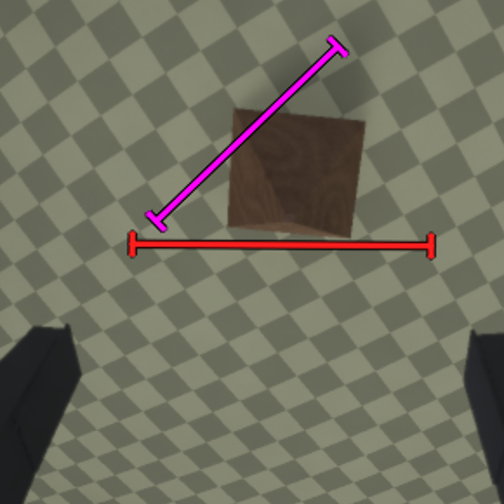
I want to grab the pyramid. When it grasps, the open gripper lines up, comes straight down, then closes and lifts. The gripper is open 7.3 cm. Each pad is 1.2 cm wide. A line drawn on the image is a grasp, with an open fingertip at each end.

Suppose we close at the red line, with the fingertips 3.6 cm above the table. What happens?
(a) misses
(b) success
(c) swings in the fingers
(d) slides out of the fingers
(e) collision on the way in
a
